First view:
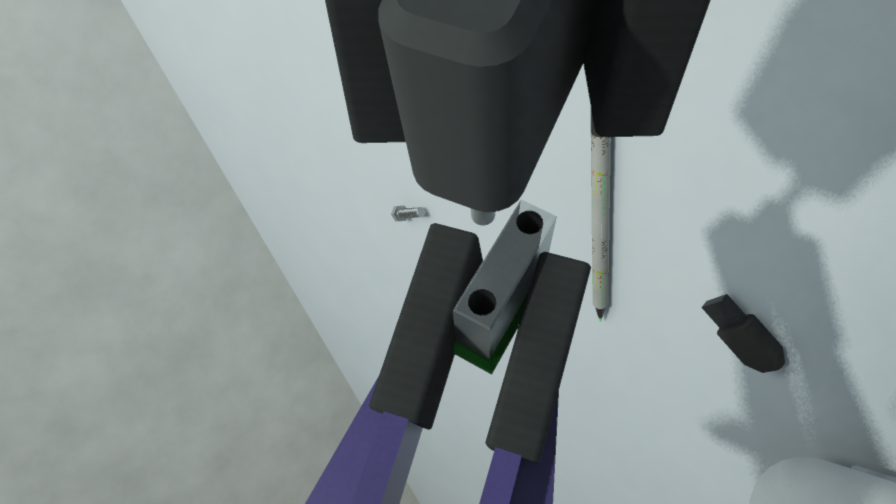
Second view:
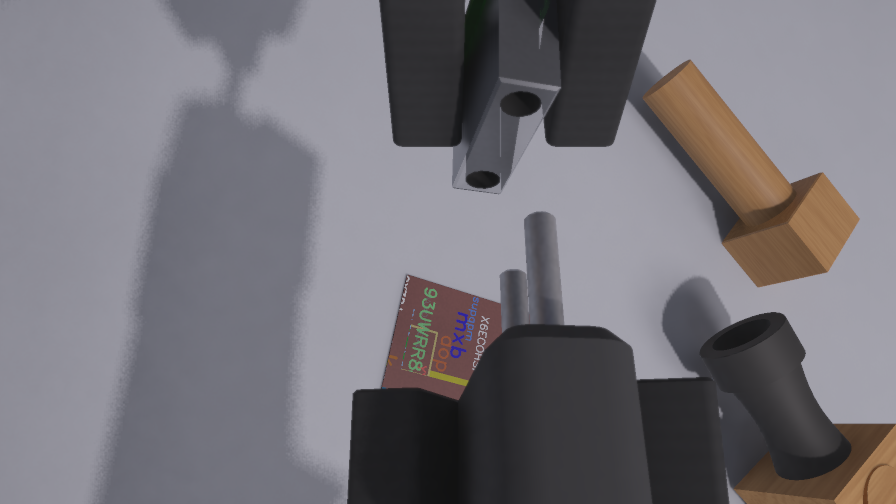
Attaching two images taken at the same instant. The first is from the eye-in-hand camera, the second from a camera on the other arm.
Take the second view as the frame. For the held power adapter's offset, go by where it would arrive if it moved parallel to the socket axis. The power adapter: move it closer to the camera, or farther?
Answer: Closer
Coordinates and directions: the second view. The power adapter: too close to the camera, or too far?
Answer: Too far
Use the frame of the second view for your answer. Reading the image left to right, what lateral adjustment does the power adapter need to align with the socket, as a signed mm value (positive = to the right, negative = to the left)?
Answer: -3 mm
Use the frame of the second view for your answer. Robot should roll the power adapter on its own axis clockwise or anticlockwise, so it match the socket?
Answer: clockwise
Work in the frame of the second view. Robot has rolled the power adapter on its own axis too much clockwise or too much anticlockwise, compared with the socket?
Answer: anticlockwise
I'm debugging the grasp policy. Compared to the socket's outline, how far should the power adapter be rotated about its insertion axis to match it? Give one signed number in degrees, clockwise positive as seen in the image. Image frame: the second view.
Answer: 5.8°
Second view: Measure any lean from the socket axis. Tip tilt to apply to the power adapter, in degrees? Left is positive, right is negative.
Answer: -1.9°
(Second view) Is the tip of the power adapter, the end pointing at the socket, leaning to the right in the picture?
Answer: No
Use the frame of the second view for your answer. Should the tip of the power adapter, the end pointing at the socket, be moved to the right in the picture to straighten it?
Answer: Yes
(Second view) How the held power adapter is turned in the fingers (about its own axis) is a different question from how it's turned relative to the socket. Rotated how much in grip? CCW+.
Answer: -25.3°
